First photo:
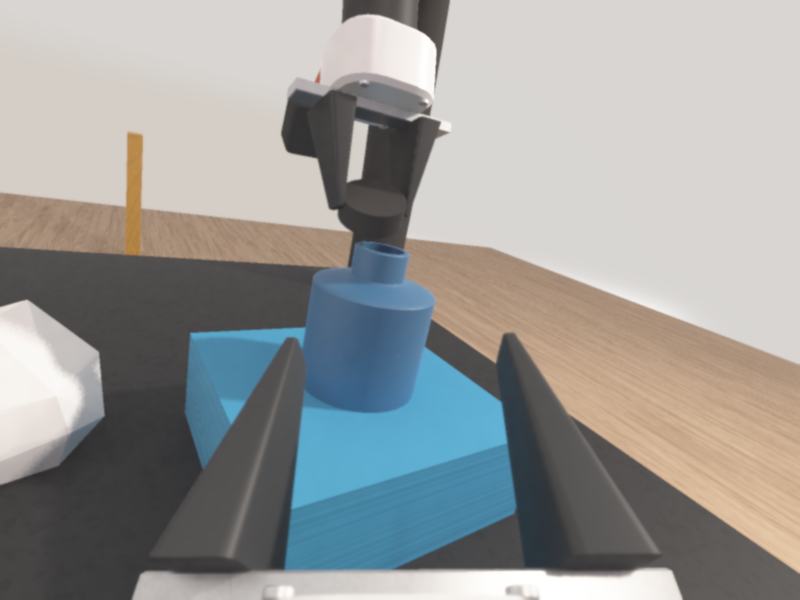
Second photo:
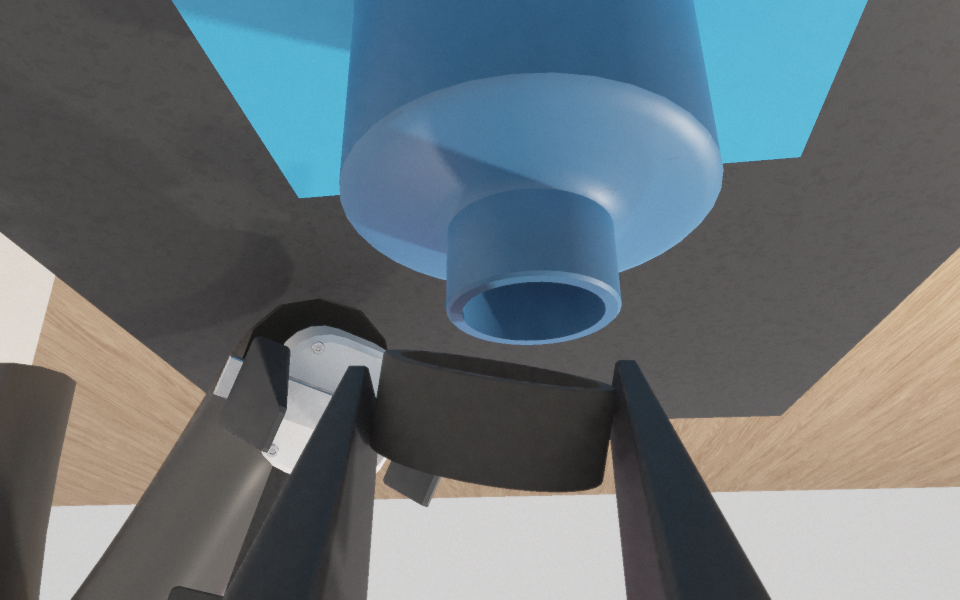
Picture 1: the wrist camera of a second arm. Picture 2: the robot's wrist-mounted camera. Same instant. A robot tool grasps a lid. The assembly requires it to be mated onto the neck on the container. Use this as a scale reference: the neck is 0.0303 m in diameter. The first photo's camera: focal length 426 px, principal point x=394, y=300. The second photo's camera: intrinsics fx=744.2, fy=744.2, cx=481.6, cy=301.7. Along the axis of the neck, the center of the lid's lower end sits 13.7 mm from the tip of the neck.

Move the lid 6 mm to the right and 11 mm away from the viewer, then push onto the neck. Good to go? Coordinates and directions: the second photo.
No. Tilt the lid's rear end 11 degrees to the right and 24 degrees toward the viewer, pivoting on its leading end. Then make that move, and slide it straight on.
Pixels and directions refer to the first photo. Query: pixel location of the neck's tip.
x=382, y=248
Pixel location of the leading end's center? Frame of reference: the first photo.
x=369, y=218
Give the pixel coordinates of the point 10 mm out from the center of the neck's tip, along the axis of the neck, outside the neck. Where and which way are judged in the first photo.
x=386, y=230
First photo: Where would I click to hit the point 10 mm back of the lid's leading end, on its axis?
x=372, y=203
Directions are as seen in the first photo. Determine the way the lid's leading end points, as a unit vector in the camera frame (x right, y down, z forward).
[-0.21, 0.70, 0.68]
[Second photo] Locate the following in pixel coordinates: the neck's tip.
x=533, y=313
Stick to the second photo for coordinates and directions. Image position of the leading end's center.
x=500, y=368
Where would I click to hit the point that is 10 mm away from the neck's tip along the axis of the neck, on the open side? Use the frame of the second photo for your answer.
x=535, y=368
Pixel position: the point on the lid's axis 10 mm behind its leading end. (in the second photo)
x=489, y=433
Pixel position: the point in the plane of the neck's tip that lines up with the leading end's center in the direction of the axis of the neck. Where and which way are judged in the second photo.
x=498, y=288
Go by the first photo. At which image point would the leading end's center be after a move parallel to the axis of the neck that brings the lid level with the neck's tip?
x=365, y=242
